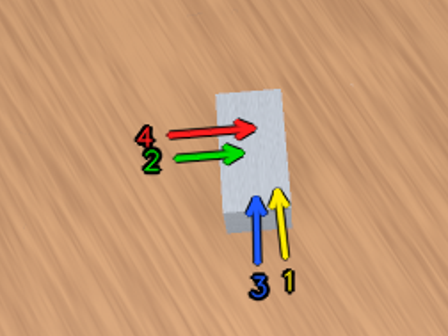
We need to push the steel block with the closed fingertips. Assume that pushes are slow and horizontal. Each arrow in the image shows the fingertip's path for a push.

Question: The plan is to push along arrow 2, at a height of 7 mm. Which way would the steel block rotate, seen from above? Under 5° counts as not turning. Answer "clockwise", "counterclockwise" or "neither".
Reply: clockwise

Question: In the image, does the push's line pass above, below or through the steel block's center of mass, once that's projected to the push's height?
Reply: Above it

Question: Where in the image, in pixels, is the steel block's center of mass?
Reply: (253, 161)

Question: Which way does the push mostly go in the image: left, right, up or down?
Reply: right

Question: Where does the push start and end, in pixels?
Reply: From (177, 158) to (240, 153)
